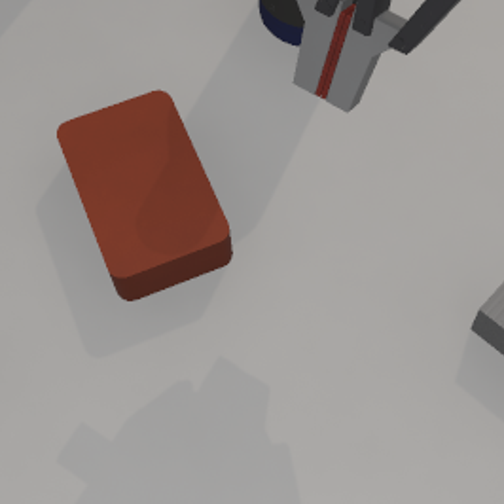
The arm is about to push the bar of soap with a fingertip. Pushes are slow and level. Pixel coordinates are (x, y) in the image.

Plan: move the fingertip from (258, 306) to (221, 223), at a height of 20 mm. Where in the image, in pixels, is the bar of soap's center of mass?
(144, 193)

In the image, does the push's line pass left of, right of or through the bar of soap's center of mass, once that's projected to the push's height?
Right of it

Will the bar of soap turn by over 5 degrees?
Yes
